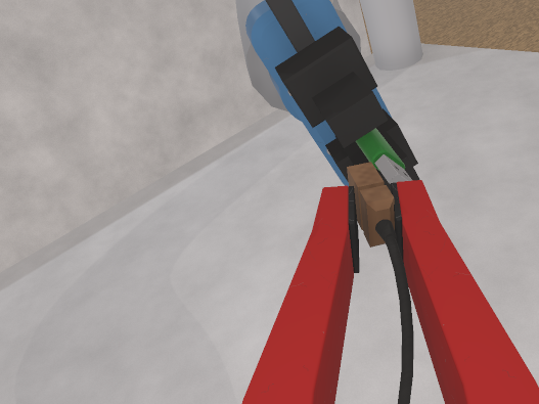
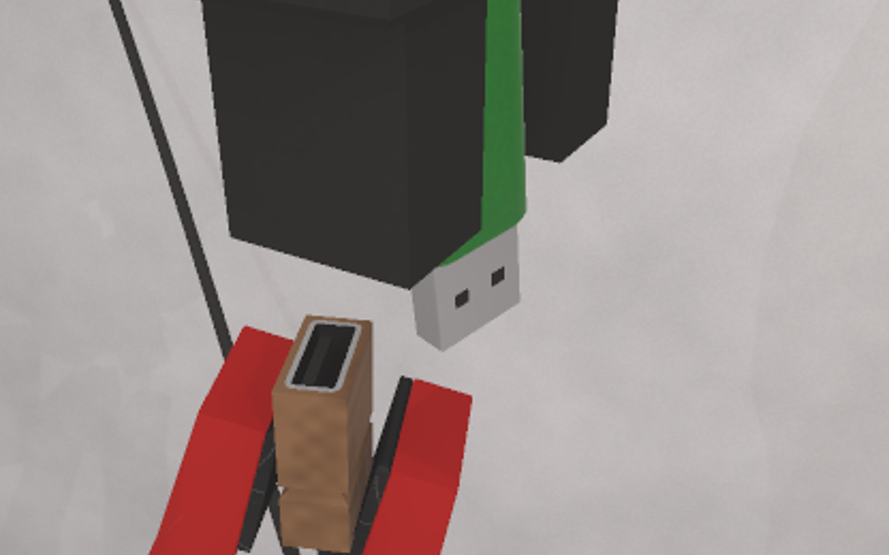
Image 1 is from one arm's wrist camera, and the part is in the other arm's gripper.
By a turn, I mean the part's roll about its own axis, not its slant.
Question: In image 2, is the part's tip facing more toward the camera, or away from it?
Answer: Away

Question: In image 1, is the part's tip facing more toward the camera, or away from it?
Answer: Toward

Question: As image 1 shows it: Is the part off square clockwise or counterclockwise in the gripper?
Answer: Counterclockwise
